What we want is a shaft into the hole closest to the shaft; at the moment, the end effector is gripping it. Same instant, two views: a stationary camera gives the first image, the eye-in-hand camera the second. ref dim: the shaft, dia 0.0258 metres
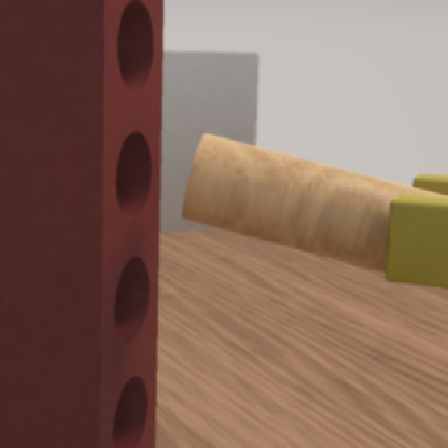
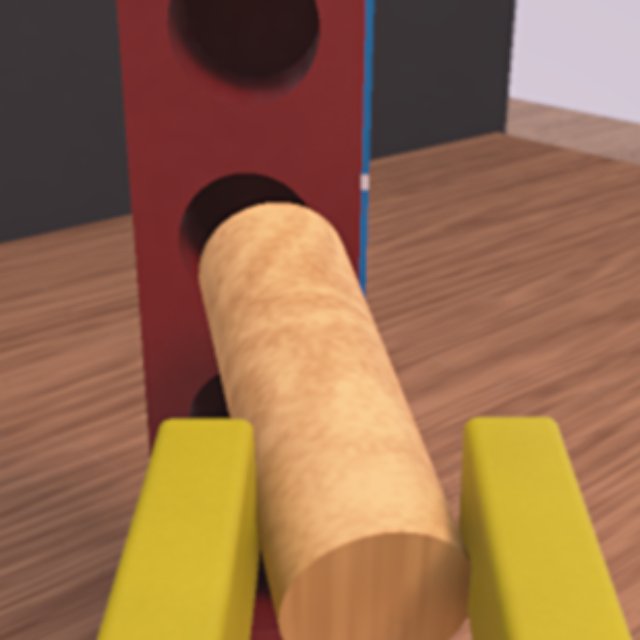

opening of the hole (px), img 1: [134, 175]
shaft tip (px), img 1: [194, 176]
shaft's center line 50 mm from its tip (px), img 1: [361, 220]
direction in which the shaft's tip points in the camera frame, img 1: [-0.96, -0.26, 0.12]
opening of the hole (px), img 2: [248, 243]
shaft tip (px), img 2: [273, 271]
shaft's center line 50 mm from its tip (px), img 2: [329, 450]
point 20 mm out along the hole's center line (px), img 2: [241, 278]
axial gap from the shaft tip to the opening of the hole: 16.8 mm
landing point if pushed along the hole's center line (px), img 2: [277, 241]
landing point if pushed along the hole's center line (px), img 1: [141, 172]
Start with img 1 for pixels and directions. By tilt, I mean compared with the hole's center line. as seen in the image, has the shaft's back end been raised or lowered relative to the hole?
it's been lowered.
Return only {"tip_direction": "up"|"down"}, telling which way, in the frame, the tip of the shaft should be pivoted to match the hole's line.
{"tip_direction": "down"}
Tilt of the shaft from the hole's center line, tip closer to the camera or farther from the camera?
closer
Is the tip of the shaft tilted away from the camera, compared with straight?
No
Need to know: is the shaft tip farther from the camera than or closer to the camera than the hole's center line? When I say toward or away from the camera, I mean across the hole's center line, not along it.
farther
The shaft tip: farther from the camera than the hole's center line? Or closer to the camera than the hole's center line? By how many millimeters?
farther, 5.3 mm
